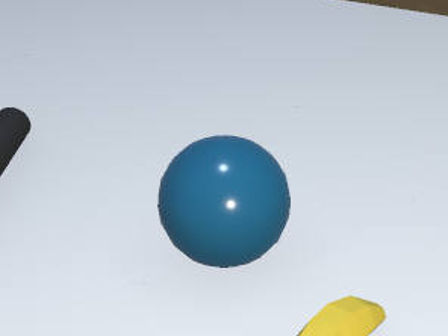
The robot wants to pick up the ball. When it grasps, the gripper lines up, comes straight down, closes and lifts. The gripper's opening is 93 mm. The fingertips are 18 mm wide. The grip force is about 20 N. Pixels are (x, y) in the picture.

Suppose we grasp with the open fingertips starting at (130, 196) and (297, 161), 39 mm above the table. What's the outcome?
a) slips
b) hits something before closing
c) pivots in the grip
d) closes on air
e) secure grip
e
